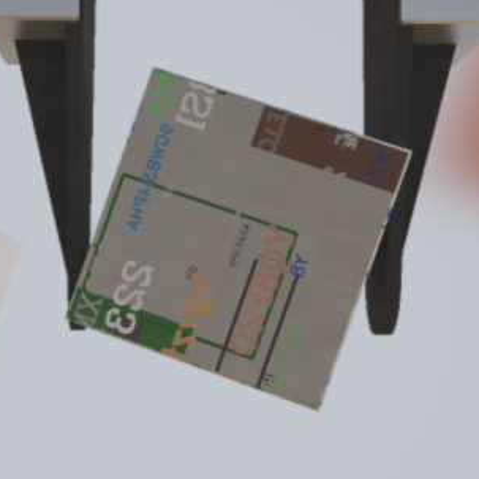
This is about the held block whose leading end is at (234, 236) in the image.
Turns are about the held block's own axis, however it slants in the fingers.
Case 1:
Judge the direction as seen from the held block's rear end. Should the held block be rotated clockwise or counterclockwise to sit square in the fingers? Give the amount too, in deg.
Clockwise, 19°
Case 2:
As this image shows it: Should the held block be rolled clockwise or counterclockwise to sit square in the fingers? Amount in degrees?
Counterclockwise, 19°
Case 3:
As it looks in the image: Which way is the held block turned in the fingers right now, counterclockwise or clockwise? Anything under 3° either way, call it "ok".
Clockwise
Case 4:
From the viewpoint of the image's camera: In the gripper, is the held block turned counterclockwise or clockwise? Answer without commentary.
Clockwise
